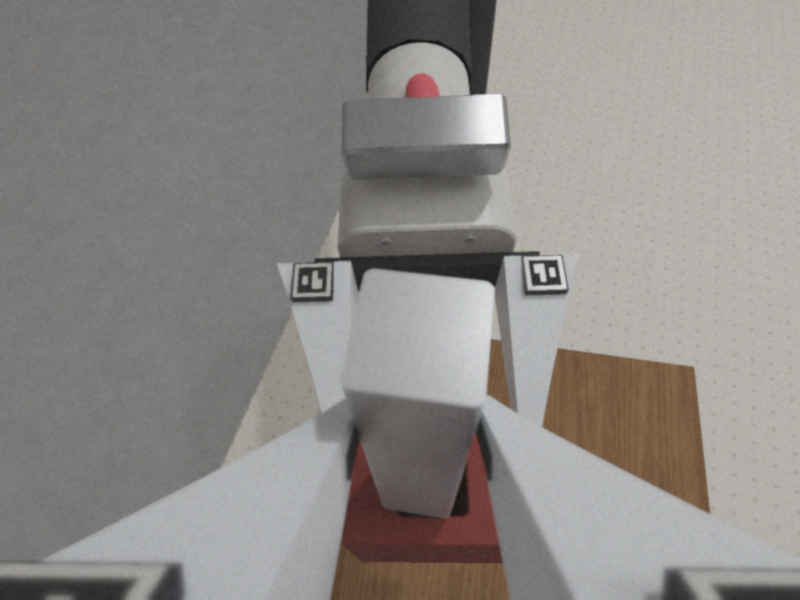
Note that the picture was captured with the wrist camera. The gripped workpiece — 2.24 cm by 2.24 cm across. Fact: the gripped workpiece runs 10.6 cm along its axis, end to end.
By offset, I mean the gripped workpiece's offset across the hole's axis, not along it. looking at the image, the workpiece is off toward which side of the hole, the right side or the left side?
the left side
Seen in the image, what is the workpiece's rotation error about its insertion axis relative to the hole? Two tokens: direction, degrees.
clockwise 8.4
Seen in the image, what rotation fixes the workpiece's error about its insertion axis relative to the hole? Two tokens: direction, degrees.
anticlockwise 8.4
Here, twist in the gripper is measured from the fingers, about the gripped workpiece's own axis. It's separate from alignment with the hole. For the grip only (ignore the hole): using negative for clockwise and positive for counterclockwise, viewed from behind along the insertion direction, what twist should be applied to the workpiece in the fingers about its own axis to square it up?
8.4°
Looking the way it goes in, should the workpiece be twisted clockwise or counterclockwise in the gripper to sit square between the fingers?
It should be twisted counterclockwise in the gripper.
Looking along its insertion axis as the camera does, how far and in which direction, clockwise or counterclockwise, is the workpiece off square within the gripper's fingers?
It's 8.4° clockwise off square in the fingers.
